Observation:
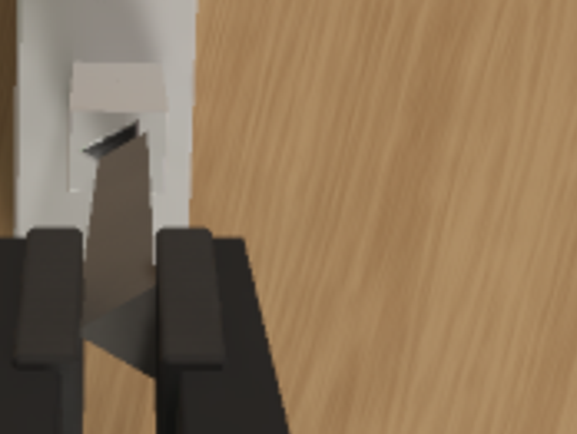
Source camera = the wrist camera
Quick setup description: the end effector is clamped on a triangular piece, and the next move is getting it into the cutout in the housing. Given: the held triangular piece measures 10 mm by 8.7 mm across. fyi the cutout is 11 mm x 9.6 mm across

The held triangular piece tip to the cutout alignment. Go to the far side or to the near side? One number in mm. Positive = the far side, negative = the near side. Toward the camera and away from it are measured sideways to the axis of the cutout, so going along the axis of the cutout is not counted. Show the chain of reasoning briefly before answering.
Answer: Tip at x=130, y=159, cutout at x=117, y=152
Gap along the axis ≈ 2.4 mm
Pushed straight in, it lands at x=130, y=154
Its miss has a component of 2.4 px to the far side
Scale that way ≈ 5.37 px/mm
Offset = 2.4 / 5.37 = 0.4 mm
=> -0.4

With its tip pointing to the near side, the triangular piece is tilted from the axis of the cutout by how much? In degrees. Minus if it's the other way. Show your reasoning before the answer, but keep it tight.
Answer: If it were straight, the triangular piece would be seen about 22° from end-on
It's seen about 12° from end-on
Its tail end leans 22 - 12 = 10° to the near side, so its tip points to the far side
=> -10

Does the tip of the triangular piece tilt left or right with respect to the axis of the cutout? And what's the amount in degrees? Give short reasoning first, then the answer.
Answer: Tip at x=130, y=159
50 mm back along its center line: x=129, y=240
If it were straight, that would be at x=136, y=301
The difference has a component of 5.3 px left
At about 7.5 px/mm, that's 5.3 / 7.5 = 0.7 mm
Its tail end leans asin(0.7 / 50) = 1° that way, so its tip points right
=> Right, 1°

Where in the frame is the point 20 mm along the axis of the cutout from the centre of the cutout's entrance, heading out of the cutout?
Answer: x=118, y=198

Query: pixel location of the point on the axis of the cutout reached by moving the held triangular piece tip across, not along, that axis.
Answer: x=117, y=157
